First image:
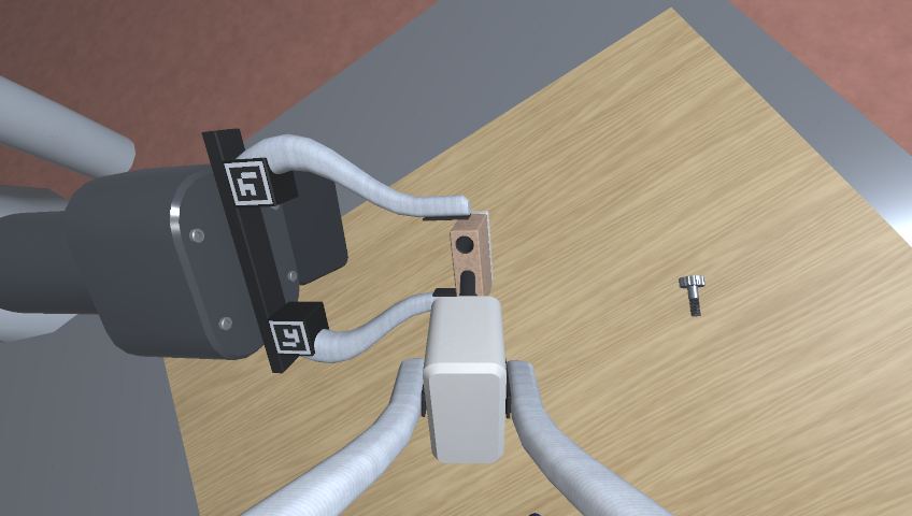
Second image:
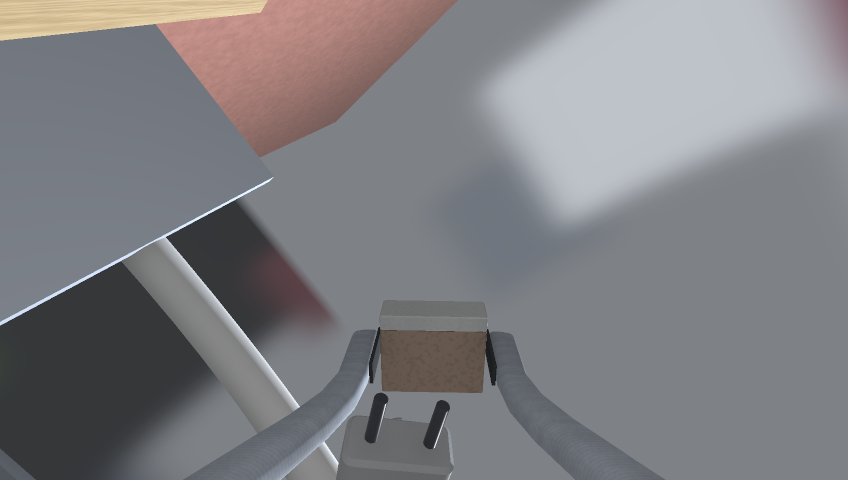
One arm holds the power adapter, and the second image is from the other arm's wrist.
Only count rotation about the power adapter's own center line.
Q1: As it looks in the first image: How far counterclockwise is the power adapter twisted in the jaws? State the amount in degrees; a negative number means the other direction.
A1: +2

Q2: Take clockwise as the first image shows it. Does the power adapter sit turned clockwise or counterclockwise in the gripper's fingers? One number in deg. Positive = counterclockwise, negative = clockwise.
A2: +2

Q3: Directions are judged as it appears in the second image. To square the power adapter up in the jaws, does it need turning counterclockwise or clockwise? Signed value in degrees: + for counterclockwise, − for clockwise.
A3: +2
